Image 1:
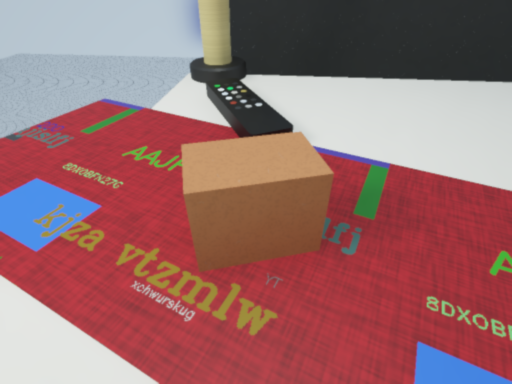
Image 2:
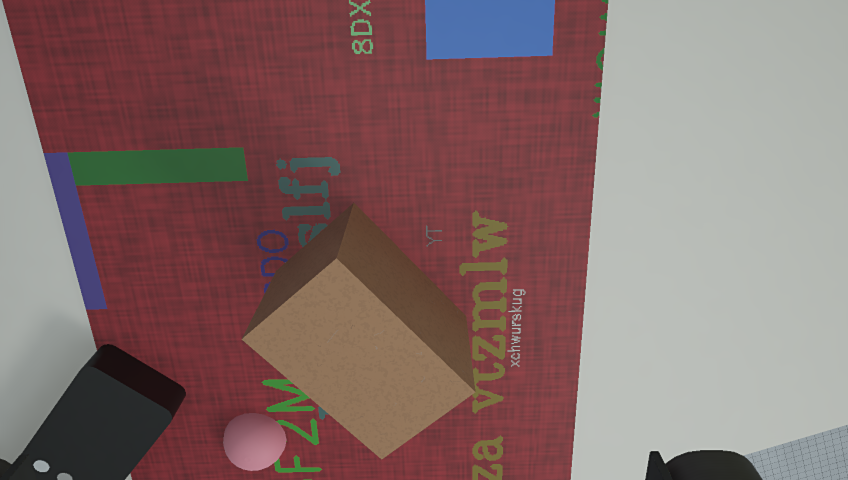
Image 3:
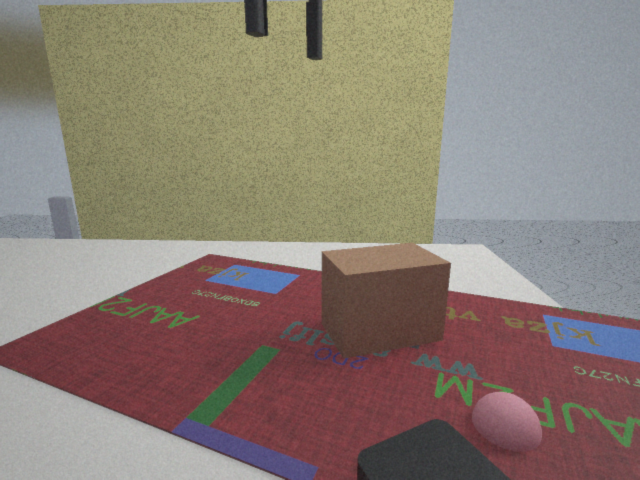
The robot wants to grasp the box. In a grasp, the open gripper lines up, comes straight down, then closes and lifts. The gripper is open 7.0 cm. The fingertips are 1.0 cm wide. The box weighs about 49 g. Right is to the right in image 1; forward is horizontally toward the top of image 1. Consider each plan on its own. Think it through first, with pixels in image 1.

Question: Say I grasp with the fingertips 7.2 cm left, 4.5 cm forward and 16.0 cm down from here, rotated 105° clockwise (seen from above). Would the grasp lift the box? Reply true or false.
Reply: Open fingertips: (194, 173) and (277, 227)
Their height above the table: 3.2 cm
Way in: clear.
The fingers overlap it by 2.4 cm from their tips.
Width at the pads: 6.1 cm
Once gripped, the pads press on it about 20° from head-on.
Weight: about 49 g
Center of mass: (252, 198), 1.3 cm horizontally from the middle of where it's gripped
The pads can hold that.
Answer: true

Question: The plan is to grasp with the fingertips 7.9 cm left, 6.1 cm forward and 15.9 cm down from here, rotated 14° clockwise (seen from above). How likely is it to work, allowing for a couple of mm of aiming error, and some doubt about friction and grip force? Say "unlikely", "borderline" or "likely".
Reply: Open fingertips: (174, 207) and (259, 158)
Their height above the table: 3.3 cm
Way in: clear.
The fingers overlap it by 2.3 cm from their tips.
They meet a corner or a slope.
That's too steep for friction to hold.
Answer: unlikely

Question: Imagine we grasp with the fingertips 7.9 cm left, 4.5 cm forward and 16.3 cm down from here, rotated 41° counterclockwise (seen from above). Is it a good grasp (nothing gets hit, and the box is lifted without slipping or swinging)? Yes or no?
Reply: Open fingertips: (214, 169) and (228, 246)
Their height above the table: 3.0 cm
Way in: clear.
The fingers overlap it by 2.7 cm from their tips.
Width at the pads: 4.7 cm
Once gripped, the pads press on it head-on.
Weight: about 49 g
Center of mass: (252, 198), 1.9 cm horizontally from the middle of where it's gripped
The pads can hold that.
Answer: Yes

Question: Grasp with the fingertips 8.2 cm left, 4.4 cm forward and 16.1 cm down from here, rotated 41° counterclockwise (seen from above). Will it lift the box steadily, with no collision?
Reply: Open fingertips: (207, 168) and (219, 246)
Their height above the table: 3.1 cm
Way in: clear.
The fingers overlap it by 2.6 cm from their tips.
Width at the pads: 4.7 cm
Once gripped, the pads press on it head-on.
Weight: about 49 g
Center of mass: (252, 198), 2.3 cm horizontally from the middle of where it's gripped
The pads can hold that.
Answer: Yes

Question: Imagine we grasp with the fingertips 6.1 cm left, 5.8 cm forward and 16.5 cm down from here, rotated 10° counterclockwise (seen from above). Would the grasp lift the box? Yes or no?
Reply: Open fingertips: (228, 228) and (266, 161)
Their height above the table: 2.8 cm
Way in: a finger hits the box at (229, 185).
Answer: No

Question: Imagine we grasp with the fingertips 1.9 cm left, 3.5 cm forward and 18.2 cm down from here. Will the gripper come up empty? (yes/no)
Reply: Open fingertips: (298, 280) and (337, 203)
Their height above the table: 1.1 cm
Way in: clear.
The fingers overlap it by 4.6 cm from their tips.
They only catch its edge, so the first finger pushes it aside.
Answer: yes

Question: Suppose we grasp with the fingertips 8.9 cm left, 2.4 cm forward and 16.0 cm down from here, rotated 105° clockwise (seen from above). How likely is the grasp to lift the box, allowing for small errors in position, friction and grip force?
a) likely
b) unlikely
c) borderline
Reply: Open fingertips: (158, 195) and (241, 261)
Their height above the table: 3.2 cm
Way in: clear.
The fingers overlap it by 2.5 cm from their tips.
They only catch its edge, so the first finger pushes it aside.
Answer: b
